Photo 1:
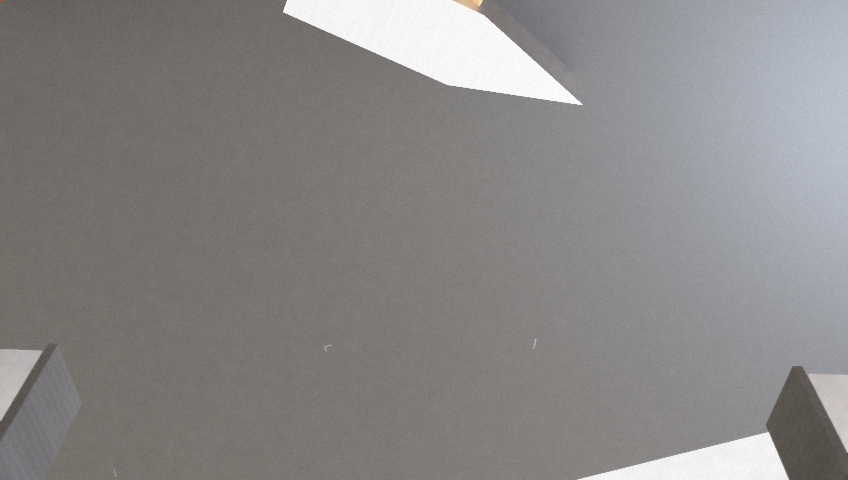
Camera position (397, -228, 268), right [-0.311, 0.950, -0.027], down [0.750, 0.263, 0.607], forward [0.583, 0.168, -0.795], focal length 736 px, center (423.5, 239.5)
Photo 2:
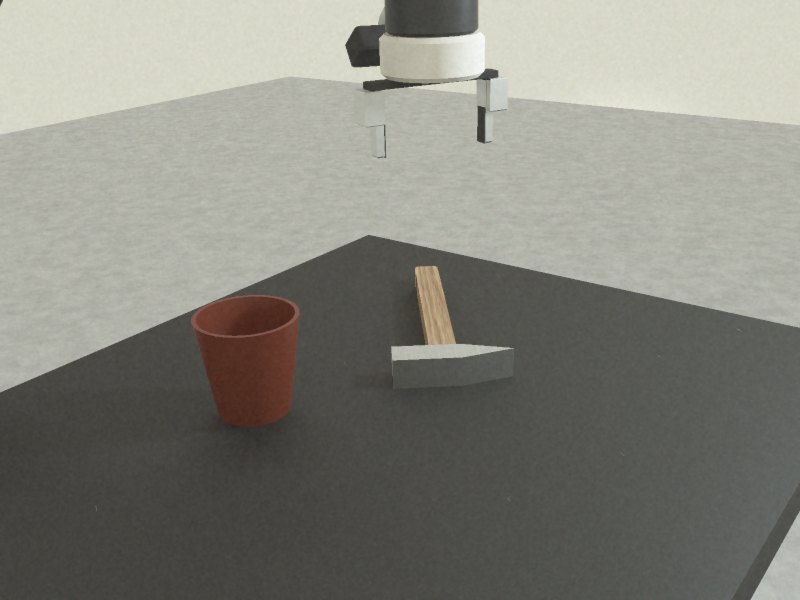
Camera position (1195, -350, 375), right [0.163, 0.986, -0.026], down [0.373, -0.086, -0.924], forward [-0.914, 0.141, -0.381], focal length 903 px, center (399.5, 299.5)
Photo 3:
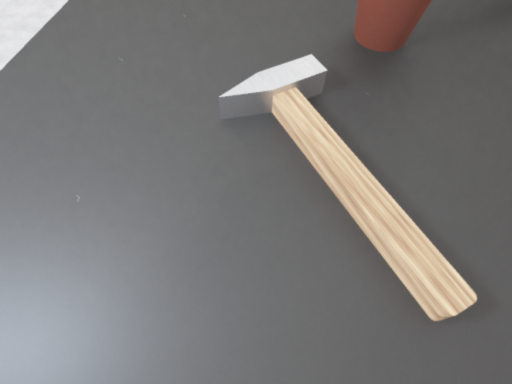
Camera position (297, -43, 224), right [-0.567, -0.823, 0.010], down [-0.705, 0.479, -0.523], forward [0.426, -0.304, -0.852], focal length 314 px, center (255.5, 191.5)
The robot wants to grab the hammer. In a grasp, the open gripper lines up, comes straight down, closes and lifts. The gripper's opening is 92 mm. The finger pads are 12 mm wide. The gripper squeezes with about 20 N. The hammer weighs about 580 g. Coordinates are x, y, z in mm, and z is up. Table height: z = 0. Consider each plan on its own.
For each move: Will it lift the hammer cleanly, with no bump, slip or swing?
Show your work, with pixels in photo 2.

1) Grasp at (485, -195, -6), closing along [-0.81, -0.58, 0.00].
Open fingertips: (415, 367) and (492, 399)
Their height above the table: -6 mm
Way in: a finger hits the table at (419, 359).
Answer: No.

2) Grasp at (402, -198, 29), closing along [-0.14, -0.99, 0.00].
Open fingertips: (383, 312) and (478, 309)
Their height above the table: 29 mm
Way in: clear.
Between the pads: nothing. They close 8 mm short of it.
Answer: No.
